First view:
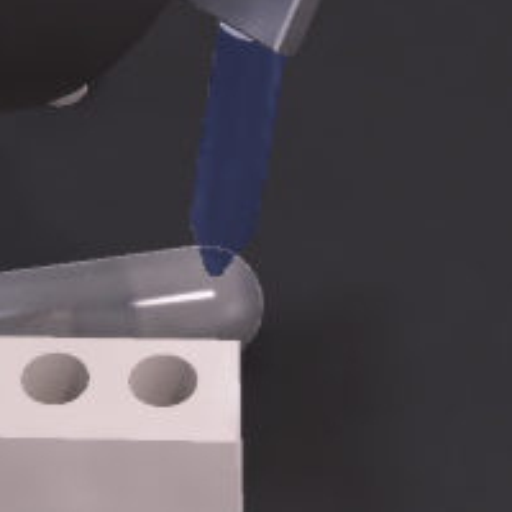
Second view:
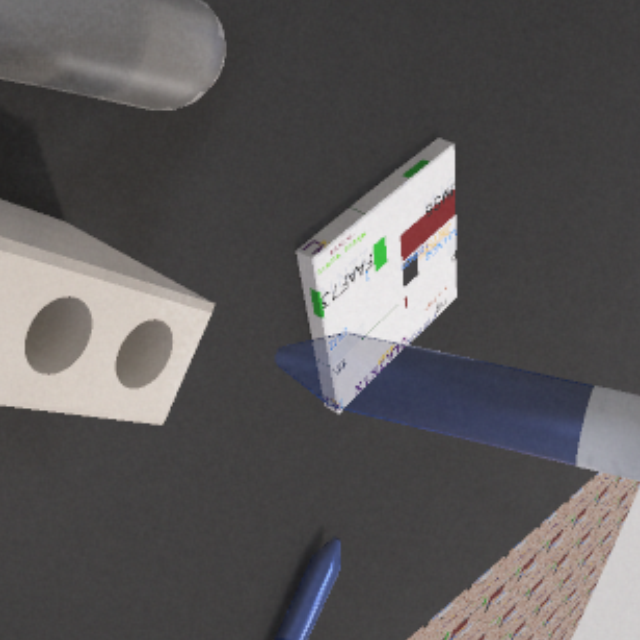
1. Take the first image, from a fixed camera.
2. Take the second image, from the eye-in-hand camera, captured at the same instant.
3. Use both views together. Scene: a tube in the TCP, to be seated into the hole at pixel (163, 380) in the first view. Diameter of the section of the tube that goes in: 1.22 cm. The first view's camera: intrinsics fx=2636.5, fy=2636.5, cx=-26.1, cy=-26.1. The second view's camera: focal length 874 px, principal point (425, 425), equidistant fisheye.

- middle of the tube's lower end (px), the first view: (214, 271)
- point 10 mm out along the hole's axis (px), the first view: (161, 343)
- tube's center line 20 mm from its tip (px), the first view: (229, 177)
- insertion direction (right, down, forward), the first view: [0.08, 0.76, 0.64]
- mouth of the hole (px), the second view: (144, 354)
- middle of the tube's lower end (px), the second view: (279, 356)
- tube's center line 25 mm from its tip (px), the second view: (422, 388)
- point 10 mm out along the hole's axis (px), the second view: (183, 379)
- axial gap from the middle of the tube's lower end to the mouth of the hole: 18.9 mm
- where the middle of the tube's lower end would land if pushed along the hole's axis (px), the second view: (202, 312)
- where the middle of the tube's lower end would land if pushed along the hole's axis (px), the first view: (216, 341)
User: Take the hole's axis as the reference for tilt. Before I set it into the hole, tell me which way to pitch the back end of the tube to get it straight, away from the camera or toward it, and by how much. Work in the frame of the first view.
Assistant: Toward the camera by 14°
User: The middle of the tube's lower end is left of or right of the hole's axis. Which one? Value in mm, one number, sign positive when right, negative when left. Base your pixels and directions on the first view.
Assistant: 10.1
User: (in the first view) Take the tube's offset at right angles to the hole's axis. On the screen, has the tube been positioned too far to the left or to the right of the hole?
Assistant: It has been positioned too far to the right.
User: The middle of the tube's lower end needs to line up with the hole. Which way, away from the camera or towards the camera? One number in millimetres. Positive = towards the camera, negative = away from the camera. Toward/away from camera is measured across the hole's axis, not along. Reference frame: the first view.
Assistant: 9.0
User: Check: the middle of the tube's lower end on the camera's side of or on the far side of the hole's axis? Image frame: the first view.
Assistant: far side
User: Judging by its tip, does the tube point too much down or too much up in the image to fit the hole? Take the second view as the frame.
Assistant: down
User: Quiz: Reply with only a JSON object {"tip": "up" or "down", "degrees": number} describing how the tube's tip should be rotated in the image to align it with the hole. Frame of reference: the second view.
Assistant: {"tip": "up", "degrees": 15}
